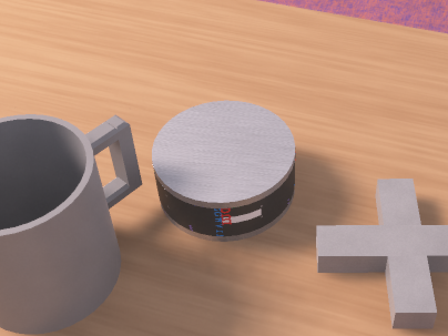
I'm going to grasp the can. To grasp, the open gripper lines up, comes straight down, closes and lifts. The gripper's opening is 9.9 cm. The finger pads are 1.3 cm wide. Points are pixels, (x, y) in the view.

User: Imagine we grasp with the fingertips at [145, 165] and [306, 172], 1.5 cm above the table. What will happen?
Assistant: It's held firmly, and lifts cleanly.
